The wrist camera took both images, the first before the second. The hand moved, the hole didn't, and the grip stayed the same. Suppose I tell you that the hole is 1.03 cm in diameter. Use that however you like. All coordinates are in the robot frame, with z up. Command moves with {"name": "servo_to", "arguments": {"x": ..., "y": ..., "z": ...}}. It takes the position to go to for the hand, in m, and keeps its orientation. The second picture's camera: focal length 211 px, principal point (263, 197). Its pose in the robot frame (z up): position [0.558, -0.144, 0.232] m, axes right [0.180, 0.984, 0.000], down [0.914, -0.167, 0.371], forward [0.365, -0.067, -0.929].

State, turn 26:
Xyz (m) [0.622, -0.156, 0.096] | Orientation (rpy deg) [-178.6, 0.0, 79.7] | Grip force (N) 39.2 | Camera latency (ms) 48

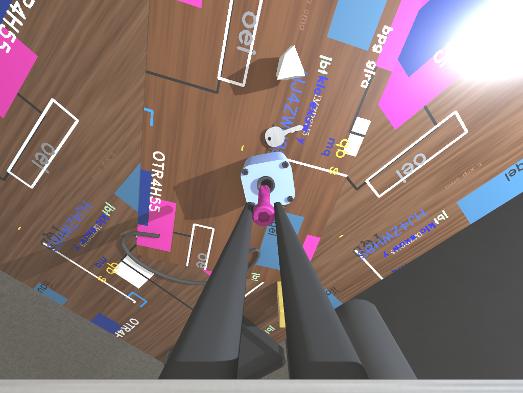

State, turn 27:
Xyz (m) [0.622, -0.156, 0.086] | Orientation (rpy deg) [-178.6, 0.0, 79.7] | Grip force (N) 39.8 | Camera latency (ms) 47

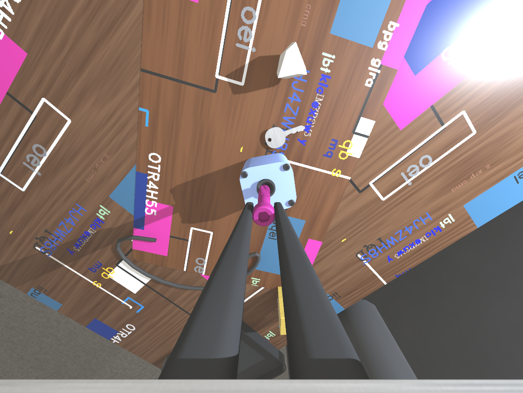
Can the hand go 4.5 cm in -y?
{"name": "servo_to", "arguments": {"x": 0.622, "y": -0.201, "z": 0.086}}

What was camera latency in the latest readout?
47 ms
